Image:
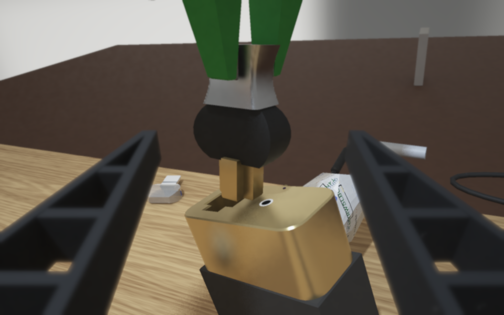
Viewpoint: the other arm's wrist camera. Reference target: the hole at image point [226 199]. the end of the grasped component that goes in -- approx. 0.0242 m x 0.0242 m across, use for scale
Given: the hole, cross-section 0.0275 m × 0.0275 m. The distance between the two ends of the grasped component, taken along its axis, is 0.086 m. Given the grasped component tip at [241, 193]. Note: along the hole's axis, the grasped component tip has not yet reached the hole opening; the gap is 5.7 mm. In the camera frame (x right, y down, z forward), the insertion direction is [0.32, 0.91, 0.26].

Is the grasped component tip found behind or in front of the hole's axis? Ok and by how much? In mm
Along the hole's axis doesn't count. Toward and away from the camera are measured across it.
In front, 14.8 mm
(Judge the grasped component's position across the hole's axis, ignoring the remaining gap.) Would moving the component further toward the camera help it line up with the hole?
No
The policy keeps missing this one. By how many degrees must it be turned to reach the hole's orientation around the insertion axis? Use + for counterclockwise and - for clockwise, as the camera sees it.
-9.7°
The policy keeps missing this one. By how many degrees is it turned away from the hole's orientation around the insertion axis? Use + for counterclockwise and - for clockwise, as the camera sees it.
9.7°
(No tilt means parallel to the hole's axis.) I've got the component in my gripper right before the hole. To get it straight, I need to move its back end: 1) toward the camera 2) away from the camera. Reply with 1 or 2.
2
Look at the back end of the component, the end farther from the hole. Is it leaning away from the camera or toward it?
Toward it
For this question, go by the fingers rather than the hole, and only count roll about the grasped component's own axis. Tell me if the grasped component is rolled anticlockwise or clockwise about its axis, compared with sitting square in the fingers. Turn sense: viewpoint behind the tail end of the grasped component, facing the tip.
Anticlockwise
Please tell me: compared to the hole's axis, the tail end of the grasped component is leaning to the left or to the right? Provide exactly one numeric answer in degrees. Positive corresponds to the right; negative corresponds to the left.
18.3
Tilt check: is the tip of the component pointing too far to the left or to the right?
left
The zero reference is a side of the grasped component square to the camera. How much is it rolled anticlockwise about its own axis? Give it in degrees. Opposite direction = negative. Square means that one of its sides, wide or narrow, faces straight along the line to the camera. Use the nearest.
-35.0
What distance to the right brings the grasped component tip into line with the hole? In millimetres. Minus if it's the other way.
-10.2
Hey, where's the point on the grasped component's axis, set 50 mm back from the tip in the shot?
[241, 110]
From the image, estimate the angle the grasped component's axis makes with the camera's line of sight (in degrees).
67.0 degrees
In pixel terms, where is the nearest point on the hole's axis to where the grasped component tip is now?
[223, 191]
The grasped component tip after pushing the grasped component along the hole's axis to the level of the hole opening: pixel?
[244, 201]
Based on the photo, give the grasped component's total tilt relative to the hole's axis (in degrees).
19.0 degrees
